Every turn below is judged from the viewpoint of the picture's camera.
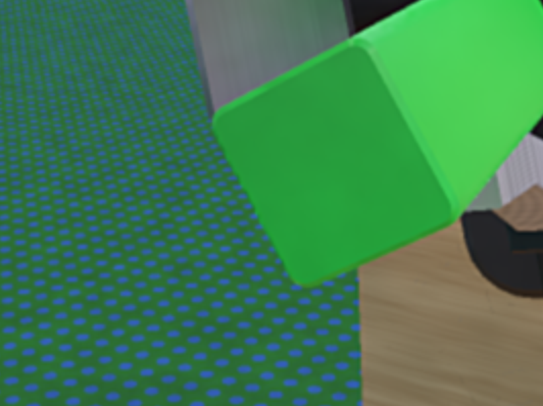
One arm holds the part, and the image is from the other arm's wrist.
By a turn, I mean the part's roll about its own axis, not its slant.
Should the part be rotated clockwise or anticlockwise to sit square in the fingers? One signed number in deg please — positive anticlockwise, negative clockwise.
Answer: -18.6
